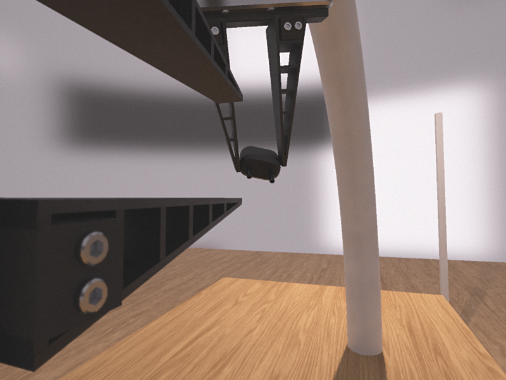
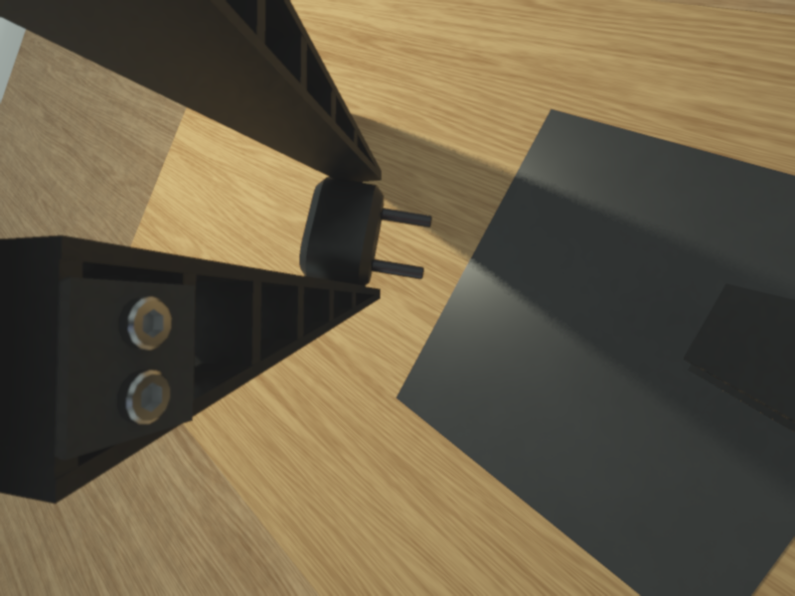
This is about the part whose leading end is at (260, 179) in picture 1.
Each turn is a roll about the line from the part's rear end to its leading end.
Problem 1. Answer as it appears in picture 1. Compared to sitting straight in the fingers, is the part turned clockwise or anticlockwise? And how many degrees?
clockwise, 16°
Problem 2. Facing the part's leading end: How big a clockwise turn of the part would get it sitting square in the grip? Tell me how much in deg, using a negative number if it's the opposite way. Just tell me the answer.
-16
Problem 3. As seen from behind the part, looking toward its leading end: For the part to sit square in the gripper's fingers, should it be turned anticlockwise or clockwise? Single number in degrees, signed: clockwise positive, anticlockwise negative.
+16
